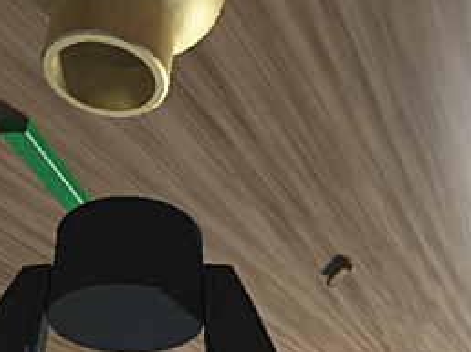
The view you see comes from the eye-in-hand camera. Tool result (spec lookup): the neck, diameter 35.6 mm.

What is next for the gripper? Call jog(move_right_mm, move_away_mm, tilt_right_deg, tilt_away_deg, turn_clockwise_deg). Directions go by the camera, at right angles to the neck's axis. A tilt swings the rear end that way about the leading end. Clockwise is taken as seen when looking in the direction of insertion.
jog(-14.6, -10.1, -5, 11, 0)
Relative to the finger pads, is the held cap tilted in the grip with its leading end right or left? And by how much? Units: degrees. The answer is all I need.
0 deg
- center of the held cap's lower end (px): (130, 240)
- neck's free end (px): (104, 79)
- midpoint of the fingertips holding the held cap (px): (128, 273)
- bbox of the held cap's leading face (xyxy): [56, 195, 201, 277]
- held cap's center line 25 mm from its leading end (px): (126, 321)
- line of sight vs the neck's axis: 53 deg
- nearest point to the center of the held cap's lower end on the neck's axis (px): (78, 214)
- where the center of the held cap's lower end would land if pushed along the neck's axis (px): (150, 111)
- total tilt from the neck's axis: 12 deg
